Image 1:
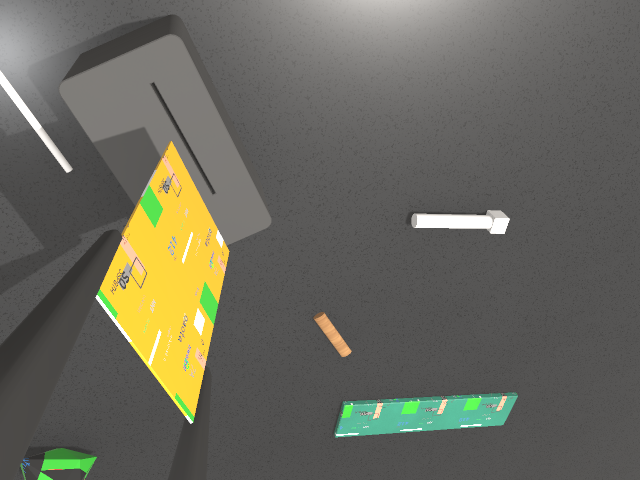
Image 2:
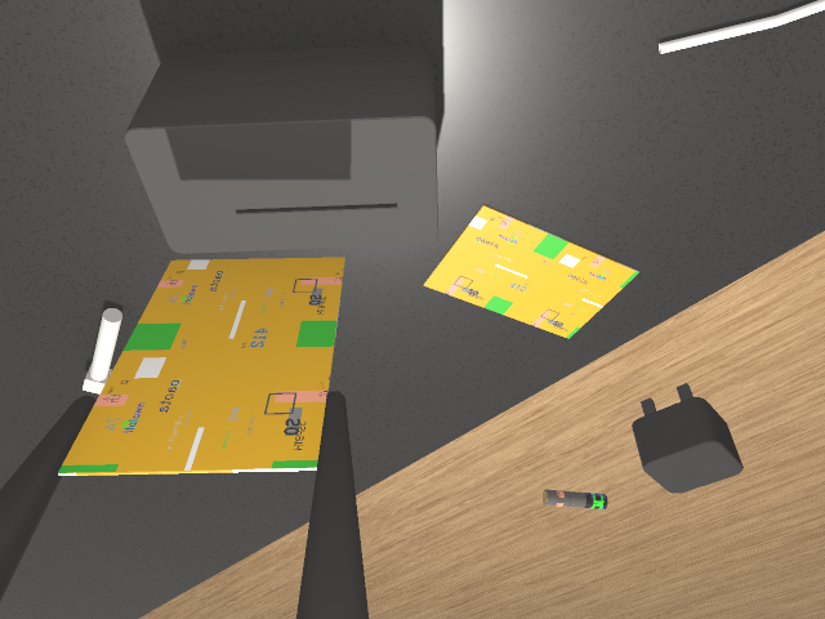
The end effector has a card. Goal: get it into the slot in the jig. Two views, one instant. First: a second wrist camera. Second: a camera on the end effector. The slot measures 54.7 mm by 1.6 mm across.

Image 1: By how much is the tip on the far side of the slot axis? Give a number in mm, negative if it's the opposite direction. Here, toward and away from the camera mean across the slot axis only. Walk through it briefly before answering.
Image 1: tip at (201, 200), slot at (185, 142)
Image 2: tip at (258, 259), slot at (316, 208)
Let g be the gap along the axis, d the offset away from image 1's camera, and s the offset to the right in image 1
s ≈ 5.5 mm
In image 1 it looks 22.6 mm out along the axis: 0.36 g + 0.93 d - 0.03 s = 22.6
In image 2 it looks 18.4 mm out along the axis: 0.64 g - 0.13 d + 0.76 s = 18.4
Solving: g = 25.2 mm, d = 14.7 mm
Answer: 14.7
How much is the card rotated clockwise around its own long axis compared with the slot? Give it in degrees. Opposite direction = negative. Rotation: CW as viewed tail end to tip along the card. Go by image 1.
2
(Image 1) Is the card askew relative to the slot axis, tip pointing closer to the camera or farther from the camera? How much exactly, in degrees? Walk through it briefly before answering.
Tip at (201, 200)
50 mm back along its center line: (175, 279)
If it were straight, that would be at (206, 270)
The difference has a component of 8.7 px farther from the camera
At about 2.54 px/mm, that's 8.7 / 2.54 = 3.4 mm
Its tail end leans asin(3.4 / 50) = 4° that way, so its tip points closer to the camera
Answer: Closer, 4°
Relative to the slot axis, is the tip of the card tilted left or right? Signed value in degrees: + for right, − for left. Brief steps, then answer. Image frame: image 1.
Tip at (201, 200)
50 mm back along its center line: (175, 279)
If it were straight, that would be at (206, 270)
The difference has a component of 31.7 px left
At about 3.19 px/mm, that's 31.7 / 3.19 = 9.9 mm
Its tail end leans asin(9.9 / 50) = 11° that way, so its tip points right
Answer: 11
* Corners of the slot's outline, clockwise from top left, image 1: (151, 85), (154, 84), (215, 192), (211, 193)
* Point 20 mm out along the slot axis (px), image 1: (185, 161)
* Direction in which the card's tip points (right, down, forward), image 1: [-0.02, -0.57, 0.82]
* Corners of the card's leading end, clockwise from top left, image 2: (176, 259), (340, 256), (340, 259), (176, 262)
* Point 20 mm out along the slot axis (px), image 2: (310, 248)
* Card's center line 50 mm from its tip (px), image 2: (224, 362)
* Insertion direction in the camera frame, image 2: [-0.01, -0.73, 0.68]
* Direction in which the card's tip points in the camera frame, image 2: [-0.02, -0.57, 0.82]
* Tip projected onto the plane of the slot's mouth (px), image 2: (270, 208)
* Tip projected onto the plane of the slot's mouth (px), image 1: (199, 173)
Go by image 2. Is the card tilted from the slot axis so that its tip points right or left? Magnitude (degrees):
Right, 3°
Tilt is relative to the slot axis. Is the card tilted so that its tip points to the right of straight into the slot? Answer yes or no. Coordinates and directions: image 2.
yes
